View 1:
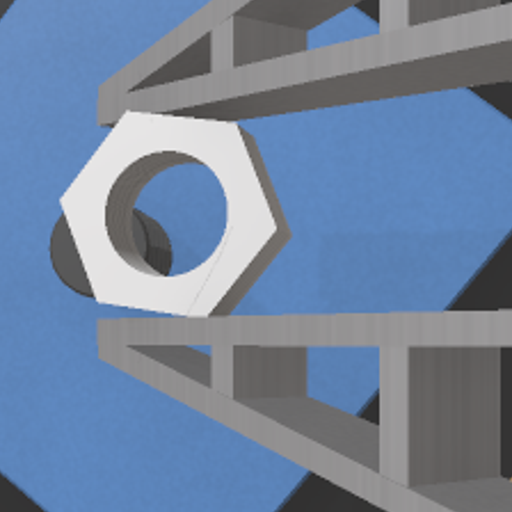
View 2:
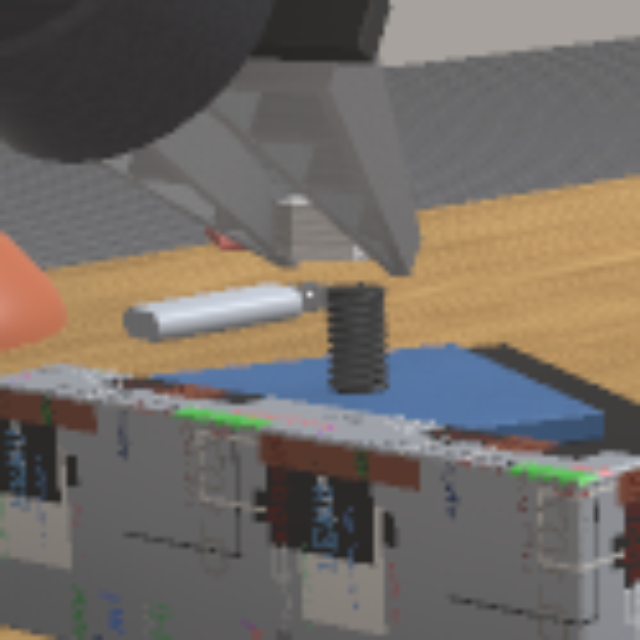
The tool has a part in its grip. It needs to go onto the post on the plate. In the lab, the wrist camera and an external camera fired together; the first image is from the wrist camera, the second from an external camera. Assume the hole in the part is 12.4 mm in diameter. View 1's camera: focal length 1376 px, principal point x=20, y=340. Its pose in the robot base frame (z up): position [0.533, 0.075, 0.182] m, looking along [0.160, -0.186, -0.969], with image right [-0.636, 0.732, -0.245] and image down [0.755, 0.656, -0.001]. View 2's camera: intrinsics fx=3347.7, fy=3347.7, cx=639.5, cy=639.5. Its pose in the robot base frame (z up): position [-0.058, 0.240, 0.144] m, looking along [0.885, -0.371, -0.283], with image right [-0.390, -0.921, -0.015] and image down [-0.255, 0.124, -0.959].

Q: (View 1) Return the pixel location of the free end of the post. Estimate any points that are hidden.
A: x=98, y=246
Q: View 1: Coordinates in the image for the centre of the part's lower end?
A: x=188, y=222
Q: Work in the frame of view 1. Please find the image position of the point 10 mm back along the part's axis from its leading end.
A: x=165, y=214
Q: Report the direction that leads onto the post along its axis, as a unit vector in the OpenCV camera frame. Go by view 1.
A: [0.25, 0.00, 0.97]
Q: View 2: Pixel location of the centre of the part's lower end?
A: x=331, y=256
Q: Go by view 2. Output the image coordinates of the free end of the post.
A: x=355, y=288
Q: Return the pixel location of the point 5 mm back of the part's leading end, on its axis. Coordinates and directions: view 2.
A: x=331, y=229
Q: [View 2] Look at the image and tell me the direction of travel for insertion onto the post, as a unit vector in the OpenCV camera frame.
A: [0.02, 0.96, 0.28]
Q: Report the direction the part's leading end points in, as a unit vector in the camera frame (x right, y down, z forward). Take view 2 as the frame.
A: [-0.03, 0.98, 0.20]
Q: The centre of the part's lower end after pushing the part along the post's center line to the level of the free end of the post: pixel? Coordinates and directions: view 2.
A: x=333, y=298
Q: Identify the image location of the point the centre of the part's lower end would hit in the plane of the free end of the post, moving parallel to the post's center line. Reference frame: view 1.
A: x=197, y=228
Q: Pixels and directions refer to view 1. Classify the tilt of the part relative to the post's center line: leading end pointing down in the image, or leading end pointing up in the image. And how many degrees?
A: 0 degrees
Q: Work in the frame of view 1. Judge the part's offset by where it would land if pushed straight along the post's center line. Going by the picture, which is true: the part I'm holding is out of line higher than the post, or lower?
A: higher
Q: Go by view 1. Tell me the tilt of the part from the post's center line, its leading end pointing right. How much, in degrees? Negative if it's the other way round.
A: +5
